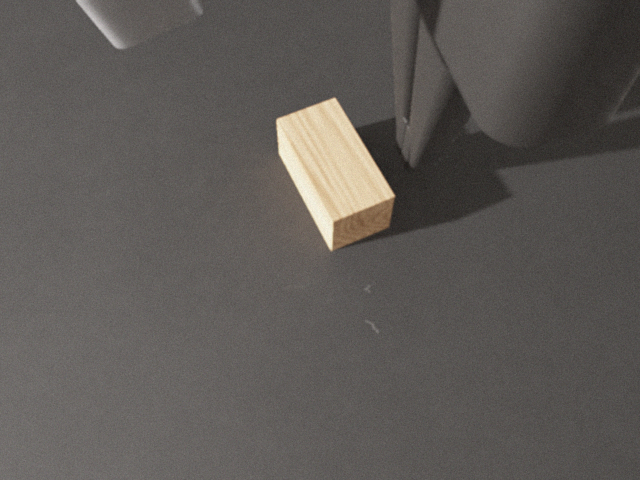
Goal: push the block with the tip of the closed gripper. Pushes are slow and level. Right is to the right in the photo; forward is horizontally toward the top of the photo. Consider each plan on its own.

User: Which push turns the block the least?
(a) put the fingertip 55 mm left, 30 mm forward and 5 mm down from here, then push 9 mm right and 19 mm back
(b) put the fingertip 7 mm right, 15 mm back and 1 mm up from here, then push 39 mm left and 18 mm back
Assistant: (a)

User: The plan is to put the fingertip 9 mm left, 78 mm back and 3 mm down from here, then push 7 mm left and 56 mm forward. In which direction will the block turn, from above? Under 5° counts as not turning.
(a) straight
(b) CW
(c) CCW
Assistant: c

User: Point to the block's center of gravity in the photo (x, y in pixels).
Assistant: (333, 173)

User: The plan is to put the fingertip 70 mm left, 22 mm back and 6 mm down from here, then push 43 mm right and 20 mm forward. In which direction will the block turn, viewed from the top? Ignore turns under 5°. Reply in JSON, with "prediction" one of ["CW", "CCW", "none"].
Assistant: {"prediction": "CW"}

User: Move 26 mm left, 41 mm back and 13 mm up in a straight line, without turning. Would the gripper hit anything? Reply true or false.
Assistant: true
